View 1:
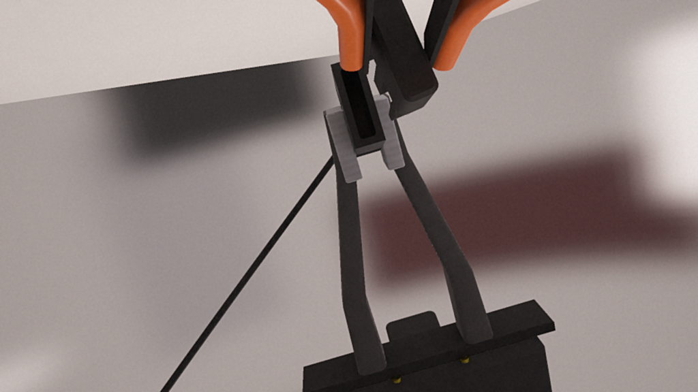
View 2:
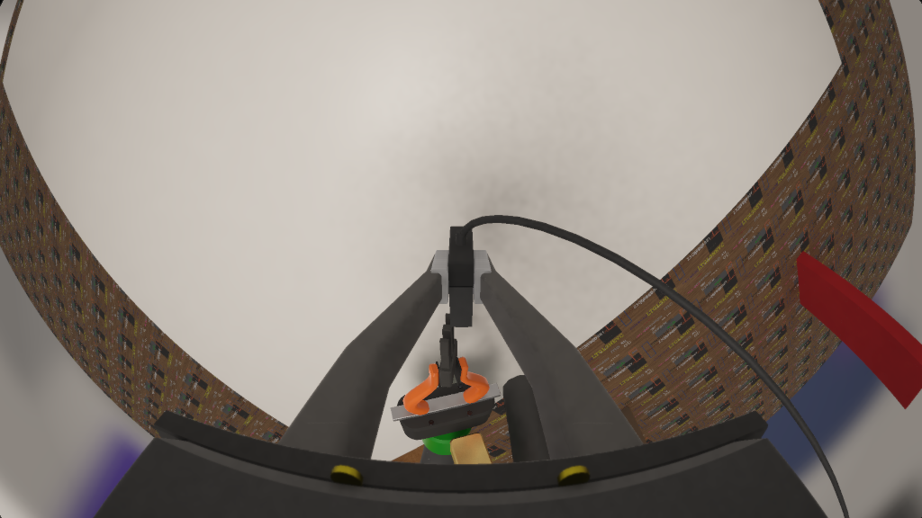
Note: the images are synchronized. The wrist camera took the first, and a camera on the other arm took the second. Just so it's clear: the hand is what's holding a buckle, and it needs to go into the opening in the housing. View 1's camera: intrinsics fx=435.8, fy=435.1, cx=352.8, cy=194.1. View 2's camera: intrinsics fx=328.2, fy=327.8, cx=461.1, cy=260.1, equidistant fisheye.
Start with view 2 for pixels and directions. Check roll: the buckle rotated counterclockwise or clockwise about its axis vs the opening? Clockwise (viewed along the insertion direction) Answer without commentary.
counterclockwise
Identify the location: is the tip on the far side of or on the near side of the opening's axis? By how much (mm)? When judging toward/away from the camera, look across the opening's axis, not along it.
0 mm
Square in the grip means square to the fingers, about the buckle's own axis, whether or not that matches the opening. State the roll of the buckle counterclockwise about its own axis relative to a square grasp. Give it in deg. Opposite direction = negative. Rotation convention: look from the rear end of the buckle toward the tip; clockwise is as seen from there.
24
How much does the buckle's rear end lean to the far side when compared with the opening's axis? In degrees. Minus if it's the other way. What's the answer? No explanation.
0
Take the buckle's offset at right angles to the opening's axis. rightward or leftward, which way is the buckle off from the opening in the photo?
leftward
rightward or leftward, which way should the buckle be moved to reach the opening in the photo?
rightward
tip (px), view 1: [384, 85]
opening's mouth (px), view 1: [358, 102]
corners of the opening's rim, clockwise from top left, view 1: [339, 69], [355, 64], [376, 134], [360, 139]
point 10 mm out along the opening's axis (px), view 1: [358, 96]
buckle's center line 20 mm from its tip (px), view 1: [388, 66]
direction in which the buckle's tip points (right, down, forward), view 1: [0.01, -0.01, 1.00]
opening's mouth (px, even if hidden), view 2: [461, 305]
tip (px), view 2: [446, 327]
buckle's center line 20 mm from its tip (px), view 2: [447, 348]
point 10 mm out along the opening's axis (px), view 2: [461, 318]
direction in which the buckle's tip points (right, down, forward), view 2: [0.00, -0.80, -0.60]
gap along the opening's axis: 17 mm
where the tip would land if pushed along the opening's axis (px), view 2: [446, 306]
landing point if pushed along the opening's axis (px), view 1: [381, 96]
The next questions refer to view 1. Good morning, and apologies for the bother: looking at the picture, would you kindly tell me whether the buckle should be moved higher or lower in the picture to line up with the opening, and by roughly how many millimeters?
Lower, by 2 mm
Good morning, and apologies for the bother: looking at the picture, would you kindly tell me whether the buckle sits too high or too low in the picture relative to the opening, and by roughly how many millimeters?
Too high, by 2 mm
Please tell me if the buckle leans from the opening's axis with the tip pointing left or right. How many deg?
0°
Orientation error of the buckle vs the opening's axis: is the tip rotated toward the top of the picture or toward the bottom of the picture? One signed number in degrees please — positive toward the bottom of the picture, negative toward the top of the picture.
0
